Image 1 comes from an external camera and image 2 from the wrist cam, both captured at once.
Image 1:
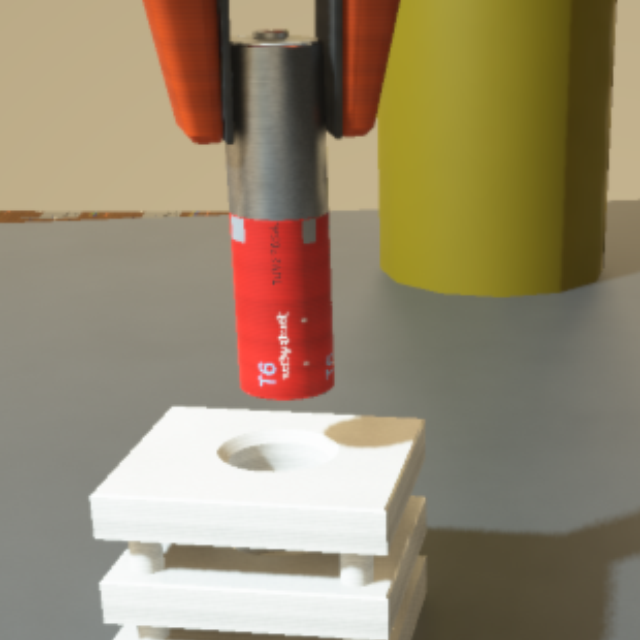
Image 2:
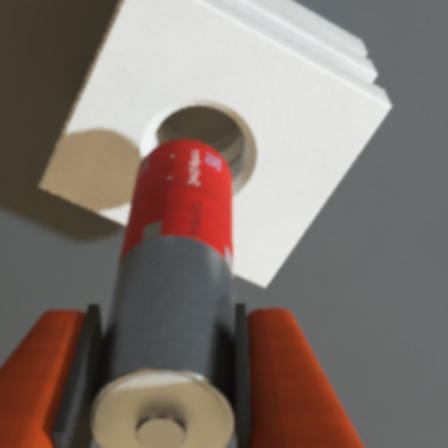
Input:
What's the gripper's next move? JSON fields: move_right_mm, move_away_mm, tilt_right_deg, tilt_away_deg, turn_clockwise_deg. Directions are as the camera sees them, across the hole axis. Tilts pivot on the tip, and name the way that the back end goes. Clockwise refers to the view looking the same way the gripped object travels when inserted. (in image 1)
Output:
{"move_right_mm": -2.0, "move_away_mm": -0.1, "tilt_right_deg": 0, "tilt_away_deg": 0, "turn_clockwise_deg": 0}
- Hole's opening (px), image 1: (278, 449)
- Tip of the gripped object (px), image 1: (287, 386)
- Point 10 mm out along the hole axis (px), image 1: (274, 388)
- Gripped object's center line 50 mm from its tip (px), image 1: (270, 38)
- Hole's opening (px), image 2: (199, 154)
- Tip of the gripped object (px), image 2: (184, 182)
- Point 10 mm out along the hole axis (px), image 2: (197, 184)
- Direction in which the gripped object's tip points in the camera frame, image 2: [-0.01, -0.58, 0.81]
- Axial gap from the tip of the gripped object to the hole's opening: 10.2 mm
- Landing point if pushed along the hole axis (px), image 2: (187, 152)
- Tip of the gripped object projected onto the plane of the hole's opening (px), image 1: (290, 449)
